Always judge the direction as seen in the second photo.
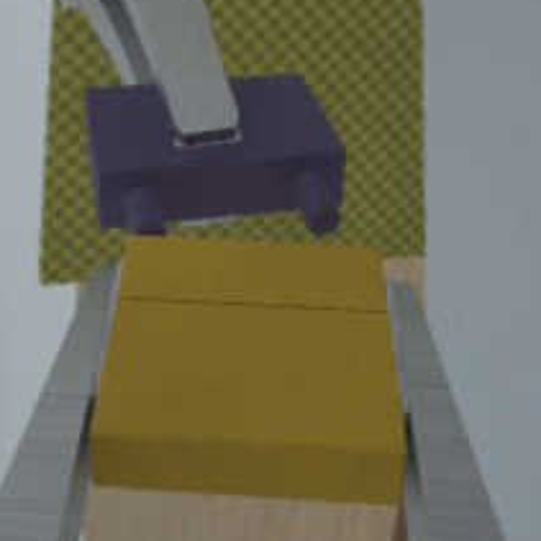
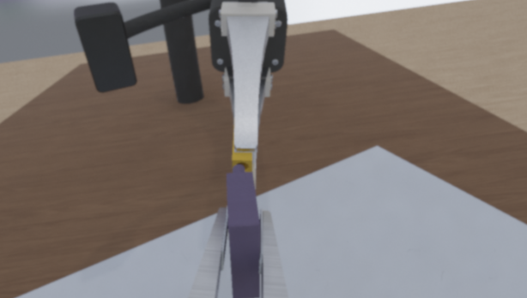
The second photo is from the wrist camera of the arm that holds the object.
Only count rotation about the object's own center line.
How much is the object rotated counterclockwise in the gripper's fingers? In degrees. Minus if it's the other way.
4
